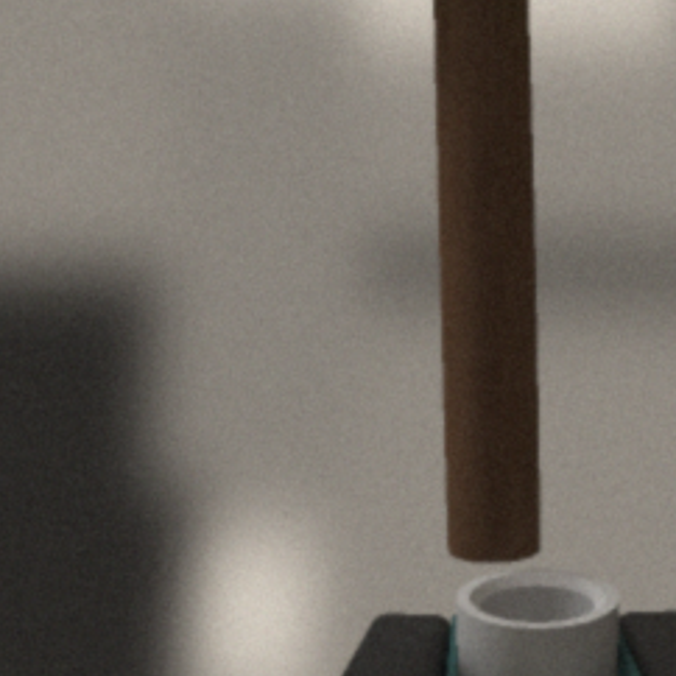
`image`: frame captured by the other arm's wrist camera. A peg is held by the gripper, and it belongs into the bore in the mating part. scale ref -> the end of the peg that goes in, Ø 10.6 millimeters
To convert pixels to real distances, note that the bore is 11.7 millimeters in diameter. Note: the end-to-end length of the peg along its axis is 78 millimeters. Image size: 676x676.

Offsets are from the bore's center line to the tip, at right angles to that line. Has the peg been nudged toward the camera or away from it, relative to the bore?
Away from it

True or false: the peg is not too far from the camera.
False

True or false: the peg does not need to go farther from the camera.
True

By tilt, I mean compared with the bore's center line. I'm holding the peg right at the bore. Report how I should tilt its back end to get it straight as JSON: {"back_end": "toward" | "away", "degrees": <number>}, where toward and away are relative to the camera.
{"back_end": "toward", "degrees": 2}

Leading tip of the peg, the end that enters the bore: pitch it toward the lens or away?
Away

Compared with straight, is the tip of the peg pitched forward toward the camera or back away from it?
The tip is pitched forward toward the camera.

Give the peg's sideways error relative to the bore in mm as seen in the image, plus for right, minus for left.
-5 mm

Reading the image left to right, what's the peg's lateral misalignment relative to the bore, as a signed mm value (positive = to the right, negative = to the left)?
-5 mm

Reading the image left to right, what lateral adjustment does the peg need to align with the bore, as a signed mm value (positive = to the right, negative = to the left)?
+5 mm
